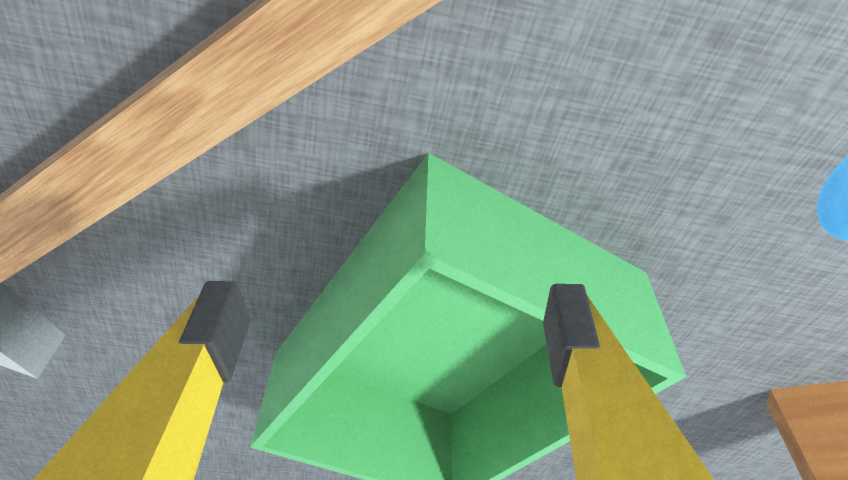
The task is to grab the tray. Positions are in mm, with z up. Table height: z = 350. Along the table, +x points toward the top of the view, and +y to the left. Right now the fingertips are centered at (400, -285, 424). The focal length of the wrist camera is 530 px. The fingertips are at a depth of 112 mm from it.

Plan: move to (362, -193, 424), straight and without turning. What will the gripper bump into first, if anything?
Nothing

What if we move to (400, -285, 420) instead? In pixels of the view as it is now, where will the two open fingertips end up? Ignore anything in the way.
(250, 285) and (543, 287)

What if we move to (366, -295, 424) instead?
(310, 386) and (561, 389)

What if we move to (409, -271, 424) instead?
(165, 270) and (481, 272)

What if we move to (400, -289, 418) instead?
(266, 279) and (555, 281)
